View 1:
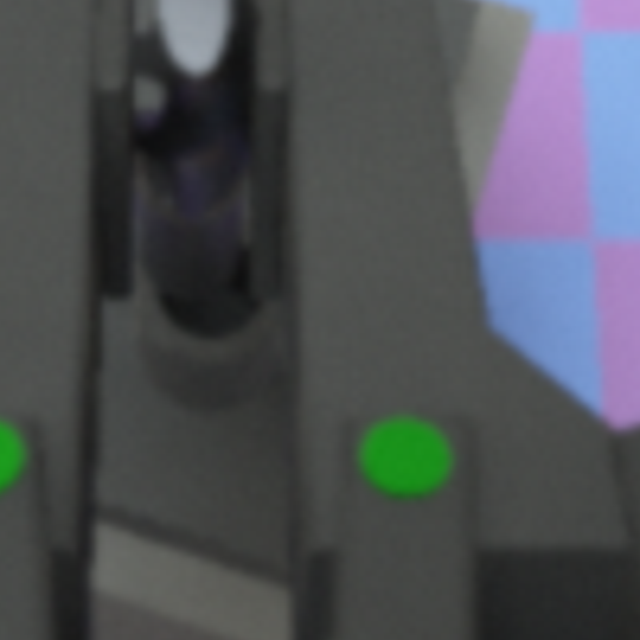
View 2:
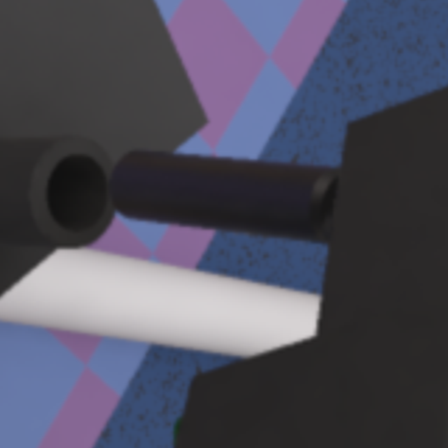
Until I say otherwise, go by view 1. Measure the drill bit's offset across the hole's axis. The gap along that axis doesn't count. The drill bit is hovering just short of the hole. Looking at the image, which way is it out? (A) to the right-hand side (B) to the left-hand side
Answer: B
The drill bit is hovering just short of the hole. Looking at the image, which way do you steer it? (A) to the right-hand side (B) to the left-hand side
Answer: A
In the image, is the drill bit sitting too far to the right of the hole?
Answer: No
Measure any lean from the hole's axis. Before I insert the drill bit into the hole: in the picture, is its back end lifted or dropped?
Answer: Dropped
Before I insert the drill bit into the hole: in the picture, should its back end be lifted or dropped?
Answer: Lifted
